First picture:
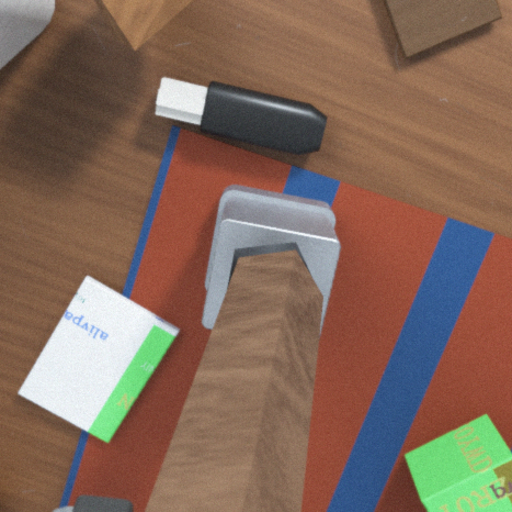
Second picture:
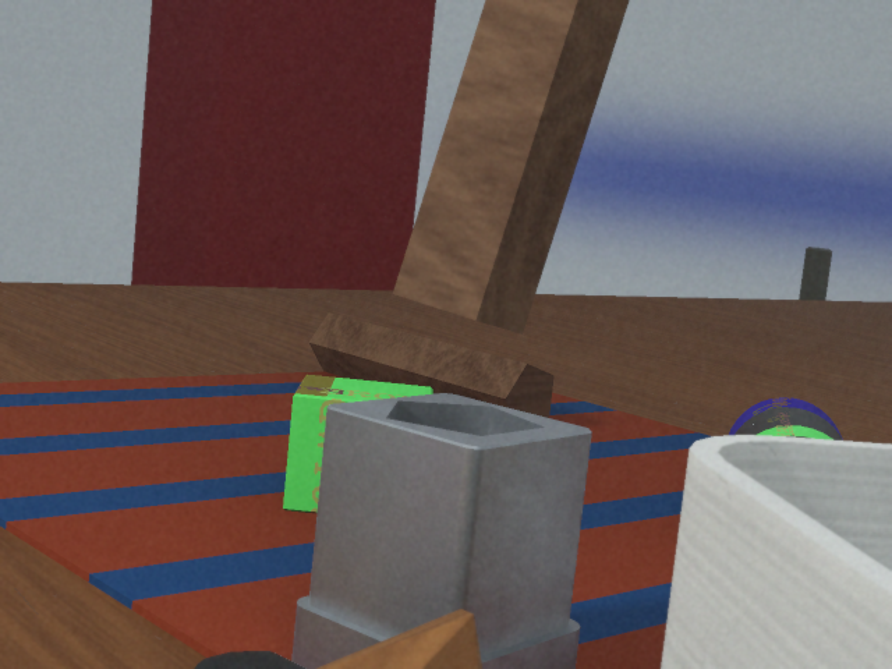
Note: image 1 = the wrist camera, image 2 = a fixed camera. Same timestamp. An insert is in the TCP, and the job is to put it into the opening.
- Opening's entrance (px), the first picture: [270, 285]
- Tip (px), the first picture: [275, 289]
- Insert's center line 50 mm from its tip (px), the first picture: [244, 415]
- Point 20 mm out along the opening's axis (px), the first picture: [270, 309]
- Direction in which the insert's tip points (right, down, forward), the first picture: [0.14, -0.43, 0.89]
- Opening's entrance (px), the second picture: [460, 417]
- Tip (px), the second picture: [451, 311]
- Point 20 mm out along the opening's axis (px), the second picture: [472, 301]
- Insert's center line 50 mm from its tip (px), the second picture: [542, 24]
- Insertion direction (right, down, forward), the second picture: [-0.10, 0.99, 0.13]
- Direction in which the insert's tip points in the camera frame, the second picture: [-0.30, 0.95, 0.03]
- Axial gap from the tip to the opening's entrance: 18.4 mm
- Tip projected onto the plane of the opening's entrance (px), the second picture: [440, 419]
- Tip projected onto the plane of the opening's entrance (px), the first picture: [274, 268]
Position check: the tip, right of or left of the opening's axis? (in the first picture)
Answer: Right
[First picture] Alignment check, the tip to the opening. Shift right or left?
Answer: Left
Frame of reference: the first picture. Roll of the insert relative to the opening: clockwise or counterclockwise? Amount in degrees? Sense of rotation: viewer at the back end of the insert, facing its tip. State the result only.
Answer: Counterclockwise, 4 degrees
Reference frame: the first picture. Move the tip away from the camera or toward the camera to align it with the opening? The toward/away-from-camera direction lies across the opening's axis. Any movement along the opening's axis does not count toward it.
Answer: Away
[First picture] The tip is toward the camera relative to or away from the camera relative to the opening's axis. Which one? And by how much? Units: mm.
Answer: Toward, 5.0 mm
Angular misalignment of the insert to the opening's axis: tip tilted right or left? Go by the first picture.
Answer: Right
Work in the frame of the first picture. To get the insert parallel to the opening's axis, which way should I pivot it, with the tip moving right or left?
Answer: Left
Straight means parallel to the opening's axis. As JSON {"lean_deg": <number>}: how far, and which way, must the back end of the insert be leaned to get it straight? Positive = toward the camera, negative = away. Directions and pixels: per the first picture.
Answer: {"lean_deg": 10}
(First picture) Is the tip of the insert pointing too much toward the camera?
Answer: Yes
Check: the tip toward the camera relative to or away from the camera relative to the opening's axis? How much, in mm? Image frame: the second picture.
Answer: Toward, 3.9 mm
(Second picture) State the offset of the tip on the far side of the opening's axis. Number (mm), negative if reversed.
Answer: -3.9
